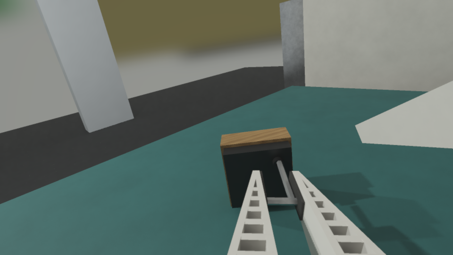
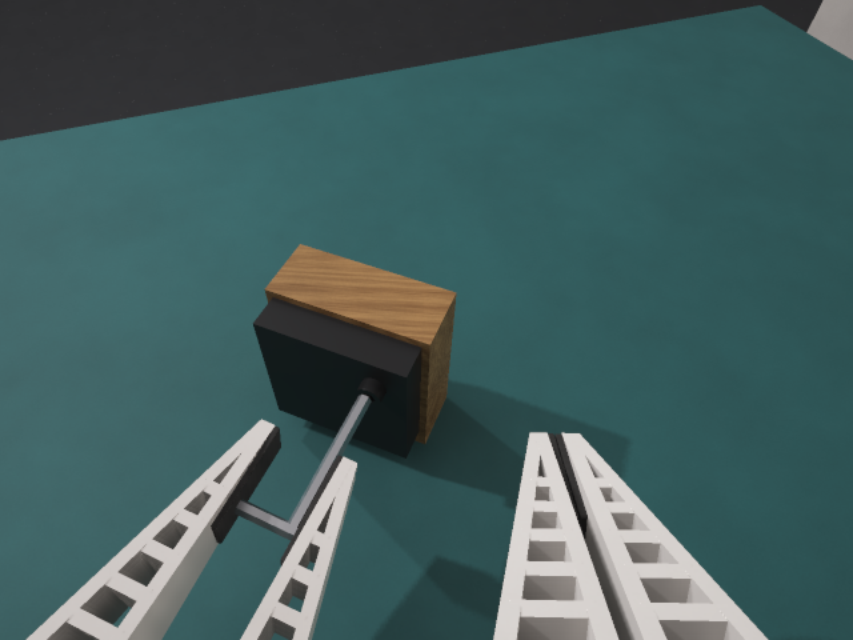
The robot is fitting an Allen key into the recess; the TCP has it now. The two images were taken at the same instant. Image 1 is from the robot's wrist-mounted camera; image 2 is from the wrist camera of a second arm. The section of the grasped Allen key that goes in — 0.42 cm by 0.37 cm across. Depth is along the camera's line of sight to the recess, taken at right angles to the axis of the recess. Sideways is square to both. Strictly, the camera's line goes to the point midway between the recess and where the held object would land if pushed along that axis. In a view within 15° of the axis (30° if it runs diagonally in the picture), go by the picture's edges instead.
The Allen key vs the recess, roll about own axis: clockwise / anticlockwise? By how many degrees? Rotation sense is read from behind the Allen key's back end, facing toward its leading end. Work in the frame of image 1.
Hard to tell from this view: somewhere between 32 degrees clockwise and 3 degrees anticlockwise. I'd look again from closer, or from another side.
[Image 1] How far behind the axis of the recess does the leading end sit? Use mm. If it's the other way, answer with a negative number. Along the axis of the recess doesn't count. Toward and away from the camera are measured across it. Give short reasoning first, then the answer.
Image 1: leading end at (279, 162), recess at (278, 164)
Image 2: leading end at (365, 397), recess at (368, 398)
Let g be the gap along the axis, d the offset away from image 1's camera, and s the offset to the right in image 1
s ≈ 0.7 mm
In image 1 it looks -1.4 mm out along the axis: 0.52 g + 0.85 d = -1.4
In image 2 it looks 0.3 mm out along the axis: 0.88 g + 0.41 d - 0.23 s = 0.3
Solving: g = 1.8 mm, d = -2.8 mm
Answer: -2.8
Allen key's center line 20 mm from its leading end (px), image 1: (284, 177)
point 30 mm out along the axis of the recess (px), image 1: (287, 188)
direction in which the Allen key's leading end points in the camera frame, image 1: [0.04, -0.36, 0.93]
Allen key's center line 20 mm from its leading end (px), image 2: (334, 453)
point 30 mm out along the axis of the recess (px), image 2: (321, 482)
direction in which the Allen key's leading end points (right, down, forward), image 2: [0.37, -0.71, 0.60]
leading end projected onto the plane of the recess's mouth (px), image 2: (368, 393)
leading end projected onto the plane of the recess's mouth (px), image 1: (278, 161)
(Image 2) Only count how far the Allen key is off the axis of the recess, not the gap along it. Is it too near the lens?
Yes
